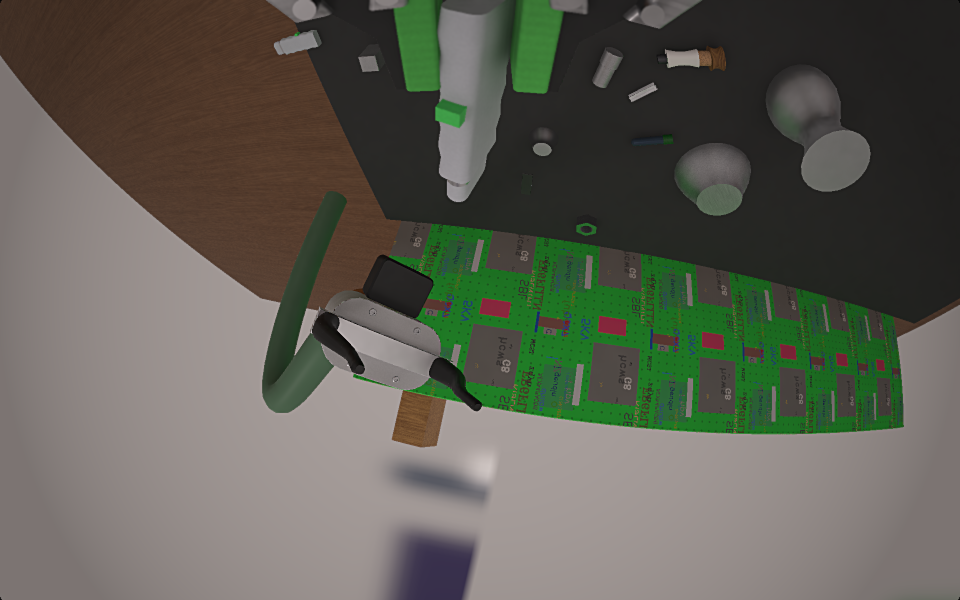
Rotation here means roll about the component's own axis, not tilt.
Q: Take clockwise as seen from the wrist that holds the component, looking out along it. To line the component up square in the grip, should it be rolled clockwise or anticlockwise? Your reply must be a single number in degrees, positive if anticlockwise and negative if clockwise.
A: 25
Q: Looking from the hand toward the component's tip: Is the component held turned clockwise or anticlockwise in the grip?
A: Clockwise
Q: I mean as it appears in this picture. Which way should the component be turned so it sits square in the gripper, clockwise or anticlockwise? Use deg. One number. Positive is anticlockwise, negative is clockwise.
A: 25
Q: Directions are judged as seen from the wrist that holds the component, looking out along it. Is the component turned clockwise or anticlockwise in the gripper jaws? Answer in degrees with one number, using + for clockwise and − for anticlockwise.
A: 25
